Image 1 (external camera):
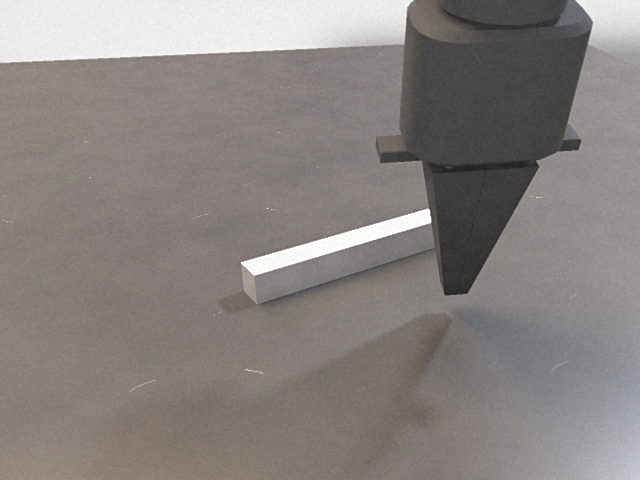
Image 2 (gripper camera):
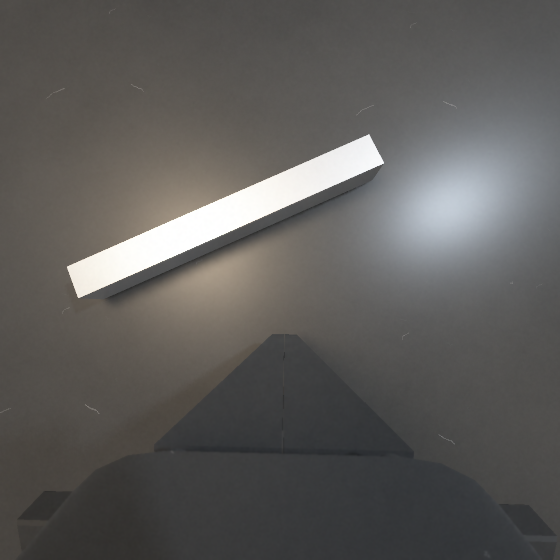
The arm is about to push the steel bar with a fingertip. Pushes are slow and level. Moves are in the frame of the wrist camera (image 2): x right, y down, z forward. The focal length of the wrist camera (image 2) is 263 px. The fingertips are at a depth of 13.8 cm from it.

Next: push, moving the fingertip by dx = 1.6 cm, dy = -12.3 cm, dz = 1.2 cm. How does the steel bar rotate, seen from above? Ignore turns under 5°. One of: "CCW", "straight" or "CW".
CCW
